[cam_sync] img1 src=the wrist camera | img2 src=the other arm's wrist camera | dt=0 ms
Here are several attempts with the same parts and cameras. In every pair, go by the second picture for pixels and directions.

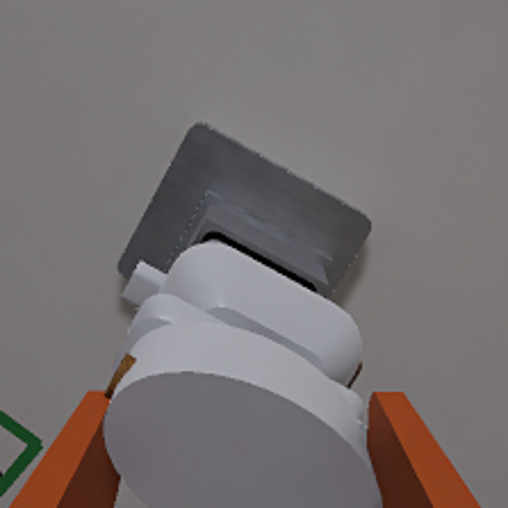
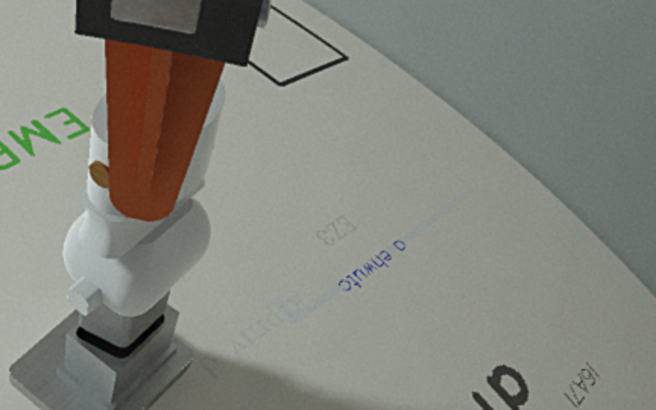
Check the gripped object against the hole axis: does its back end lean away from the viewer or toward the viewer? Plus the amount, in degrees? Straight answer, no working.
0°
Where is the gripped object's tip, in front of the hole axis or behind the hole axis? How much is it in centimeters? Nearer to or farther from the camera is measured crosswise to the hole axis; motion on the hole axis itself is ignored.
0.02 cm behind
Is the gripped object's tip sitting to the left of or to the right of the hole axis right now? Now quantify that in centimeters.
0.01 cm right
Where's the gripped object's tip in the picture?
(125, 314)

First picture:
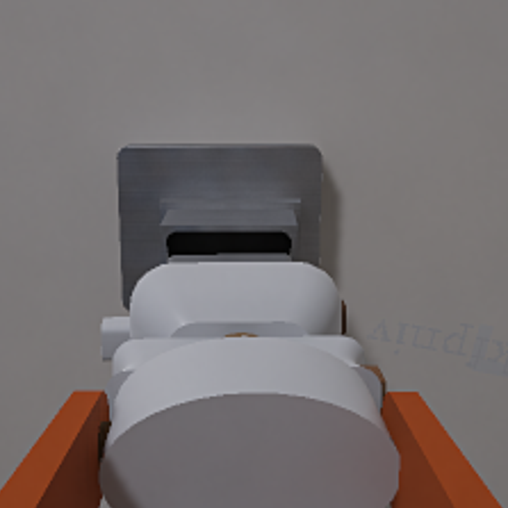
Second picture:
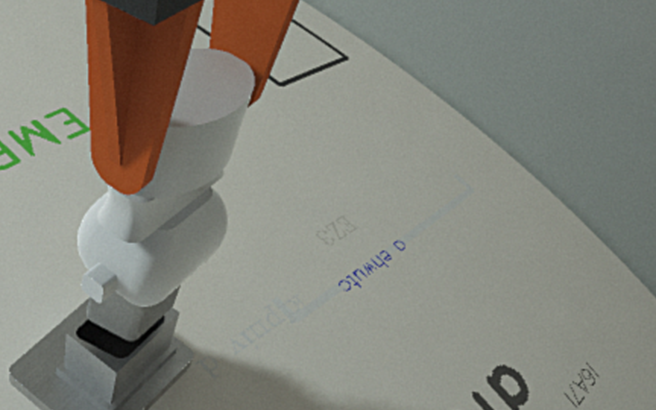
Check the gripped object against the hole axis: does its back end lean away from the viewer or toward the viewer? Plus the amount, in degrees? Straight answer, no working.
2° away
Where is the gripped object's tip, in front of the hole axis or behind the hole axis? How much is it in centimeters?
0.09 cm in front
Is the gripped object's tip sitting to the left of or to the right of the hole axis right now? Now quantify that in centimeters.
0.21 cm right
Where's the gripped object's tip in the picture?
(133, 308)
